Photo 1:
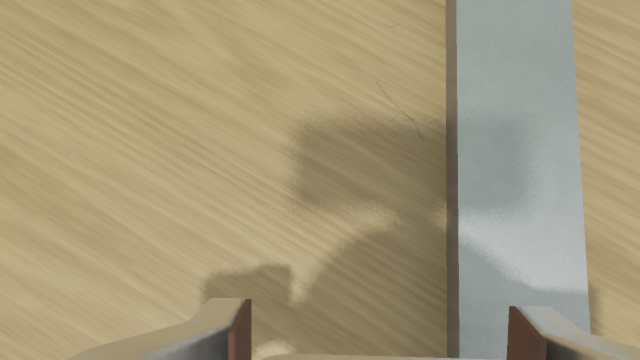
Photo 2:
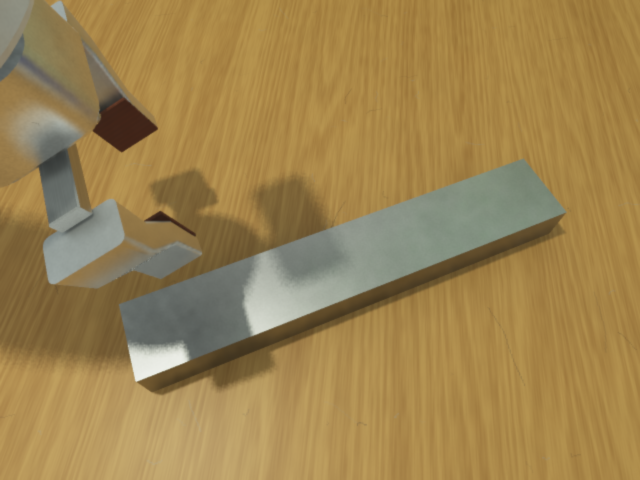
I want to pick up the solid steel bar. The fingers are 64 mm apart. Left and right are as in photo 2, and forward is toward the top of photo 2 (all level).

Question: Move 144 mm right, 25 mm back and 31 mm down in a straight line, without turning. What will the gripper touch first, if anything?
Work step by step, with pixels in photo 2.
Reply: Path of the gripper's tip: [156, 190] to [460, 267]
Height above the table: 63 mm to 32 mm
Nothing is in the way.
Answer: Nothing
